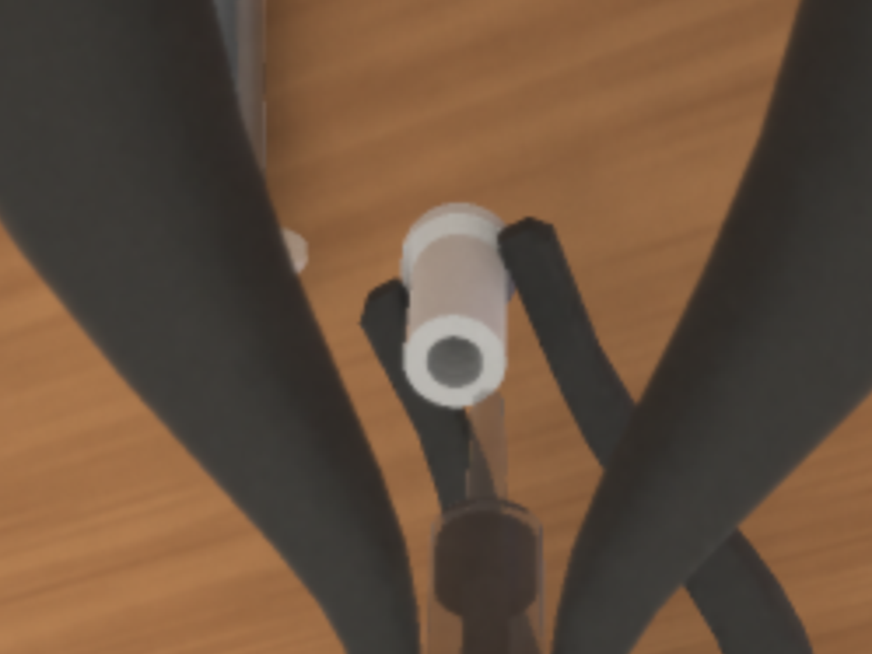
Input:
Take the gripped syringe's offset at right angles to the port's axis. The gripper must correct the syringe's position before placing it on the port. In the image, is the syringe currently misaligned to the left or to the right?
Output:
To the right
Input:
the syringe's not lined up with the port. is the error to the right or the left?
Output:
to the right
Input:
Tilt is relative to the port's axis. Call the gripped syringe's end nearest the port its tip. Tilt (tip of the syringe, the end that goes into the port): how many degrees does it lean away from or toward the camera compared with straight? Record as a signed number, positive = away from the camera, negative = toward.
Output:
-10°
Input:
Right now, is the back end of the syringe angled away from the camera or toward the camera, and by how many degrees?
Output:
Away from the camera, 10 degrees
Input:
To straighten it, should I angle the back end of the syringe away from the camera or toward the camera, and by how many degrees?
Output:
Toward the camera, 10 degrees
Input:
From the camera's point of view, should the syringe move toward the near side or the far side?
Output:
Toward the near side.
